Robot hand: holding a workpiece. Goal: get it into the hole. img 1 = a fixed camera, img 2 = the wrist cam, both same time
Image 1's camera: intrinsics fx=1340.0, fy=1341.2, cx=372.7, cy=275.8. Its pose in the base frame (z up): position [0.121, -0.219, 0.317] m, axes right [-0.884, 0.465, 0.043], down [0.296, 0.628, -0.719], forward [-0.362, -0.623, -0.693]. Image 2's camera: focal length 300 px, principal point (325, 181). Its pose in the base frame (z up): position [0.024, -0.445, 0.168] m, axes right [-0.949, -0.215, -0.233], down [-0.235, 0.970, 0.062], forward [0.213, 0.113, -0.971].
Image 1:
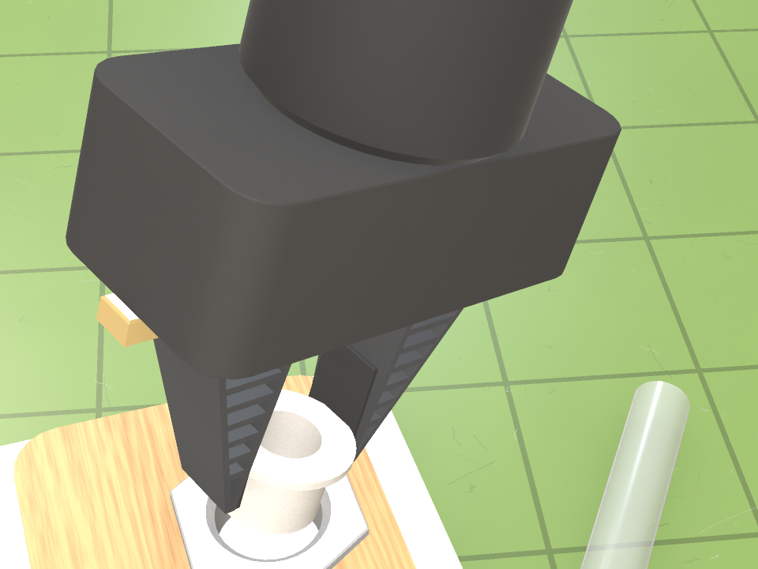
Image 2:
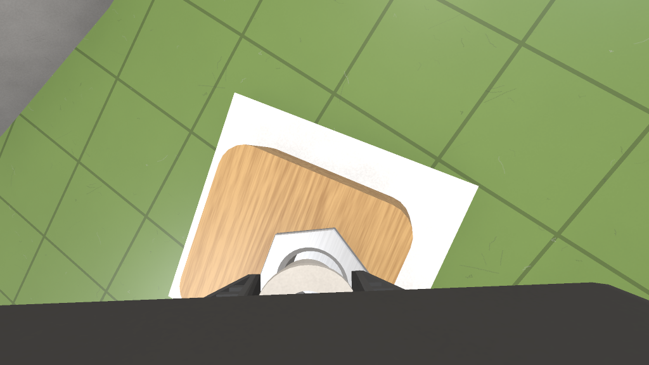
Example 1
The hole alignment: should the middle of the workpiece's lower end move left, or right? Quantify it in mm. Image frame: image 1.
0 mm

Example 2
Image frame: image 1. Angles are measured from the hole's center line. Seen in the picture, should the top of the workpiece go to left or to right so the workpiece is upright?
left

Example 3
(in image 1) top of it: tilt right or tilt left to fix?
left

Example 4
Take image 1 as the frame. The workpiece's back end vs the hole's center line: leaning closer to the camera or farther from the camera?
Farther

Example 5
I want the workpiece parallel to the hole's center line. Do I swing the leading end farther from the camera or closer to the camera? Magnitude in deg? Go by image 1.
11.0 degrees farther

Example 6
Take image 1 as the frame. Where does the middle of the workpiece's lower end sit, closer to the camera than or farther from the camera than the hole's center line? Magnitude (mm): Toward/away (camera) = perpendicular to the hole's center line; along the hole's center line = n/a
0 mm

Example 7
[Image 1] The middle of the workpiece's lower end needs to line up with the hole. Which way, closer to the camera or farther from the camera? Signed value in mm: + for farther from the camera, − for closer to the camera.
0
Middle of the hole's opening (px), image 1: (268, 509)
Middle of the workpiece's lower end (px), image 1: (267, 497)
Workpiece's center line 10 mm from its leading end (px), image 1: (277, 464)
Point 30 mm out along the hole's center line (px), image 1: (267, 426)
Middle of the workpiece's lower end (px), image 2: (306, 290)
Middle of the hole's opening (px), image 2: (311, 284)
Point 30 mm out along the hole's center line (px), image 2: (282, 325)
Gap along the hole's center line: 5 mm
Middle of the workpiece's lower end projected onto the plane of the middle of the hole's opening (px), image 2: (310, 285)
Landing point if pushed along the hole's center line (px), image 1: (268, 510)
